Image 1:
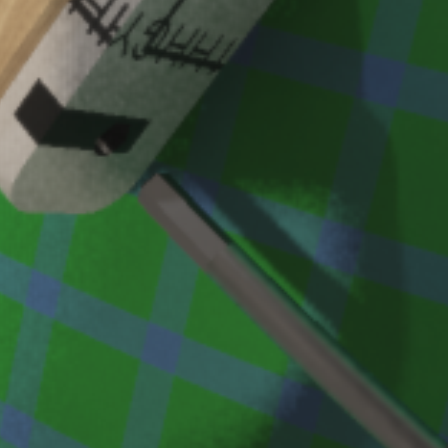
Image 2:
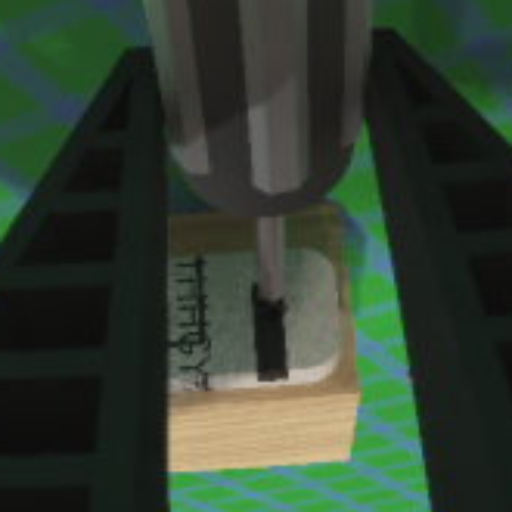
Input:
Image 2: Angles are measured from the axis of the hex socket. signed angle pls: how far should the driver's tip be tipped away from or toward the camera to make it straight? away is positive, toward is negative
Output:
+2°
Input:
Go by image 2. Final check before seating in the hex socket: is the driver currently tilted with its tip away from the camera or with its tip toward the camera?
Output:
It is tilted with its tip 2° toward the camera.
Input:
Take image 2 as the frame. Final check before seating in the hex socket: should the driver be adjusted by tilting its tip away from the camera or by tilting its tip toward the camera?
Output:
It should be adjusted by tilting its tip 2° away from the camera.
